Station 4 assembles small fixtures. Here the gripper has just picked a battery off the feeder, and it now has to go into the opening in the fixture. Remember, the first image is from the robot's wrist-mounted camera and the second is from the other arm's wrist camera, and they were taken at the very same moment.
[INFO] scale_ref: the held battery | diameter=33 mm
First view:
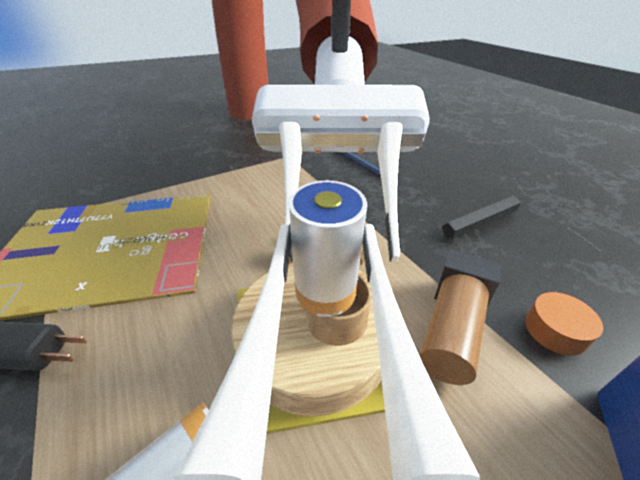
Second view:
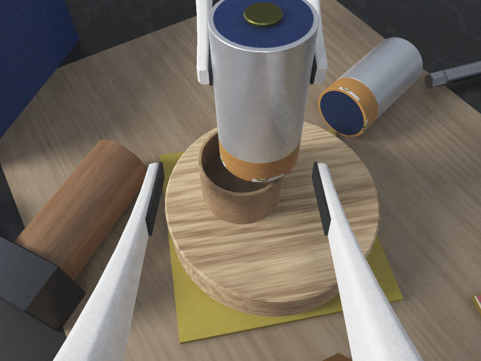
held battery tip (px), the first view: (325, 291)
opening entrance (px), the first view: (338, 291)
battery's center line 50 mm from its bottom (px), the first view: (327, 221)
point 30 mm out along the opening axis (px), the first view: (339, 251)
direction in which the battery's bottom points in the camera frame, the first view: [-0.02, 0.73, 0.68]
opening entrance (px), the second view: (242, 157)
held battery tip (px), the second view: (259, 150)
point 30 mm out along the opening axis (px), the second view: (242, 108)
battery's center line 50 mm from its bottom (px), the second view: (262, 48)
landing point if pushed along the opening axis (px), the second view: (258, 153)
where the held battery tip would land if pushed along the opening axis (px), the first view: (325, 294)
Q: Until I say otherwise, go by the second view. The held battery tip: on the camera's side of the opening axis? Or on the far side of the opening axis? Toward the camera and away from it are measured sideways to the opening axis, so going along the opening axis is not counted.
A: far side
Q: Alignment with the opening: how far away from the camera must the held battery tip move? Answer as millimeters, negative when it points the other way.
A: -2.4
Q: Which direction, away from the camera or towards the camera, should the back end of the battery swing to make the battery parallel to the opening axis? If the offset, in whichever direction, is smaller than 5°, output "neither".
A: neither
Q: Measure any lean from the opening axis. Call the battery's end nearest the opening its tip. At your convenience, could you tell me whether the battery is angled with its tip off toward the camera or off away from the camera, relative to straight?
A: Toward
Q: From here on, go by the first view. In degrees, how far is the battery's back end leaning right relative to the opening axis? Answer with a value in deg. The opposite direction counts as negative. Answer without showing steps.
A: 1.2
